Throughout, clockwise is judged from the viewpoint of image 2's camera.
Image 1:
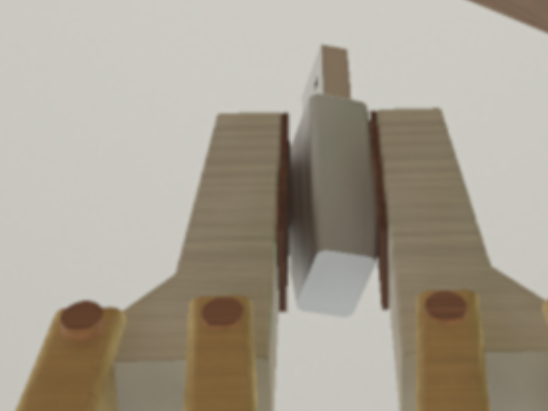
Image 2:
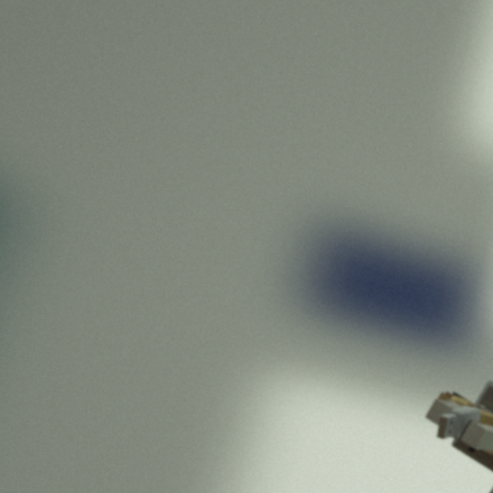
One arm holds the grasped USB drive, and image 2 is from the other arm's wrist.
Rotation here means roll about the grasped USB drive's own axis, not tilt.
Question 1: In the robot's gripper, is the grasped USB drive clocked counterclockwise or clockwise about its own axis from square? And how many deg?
counterclockwise, 17°
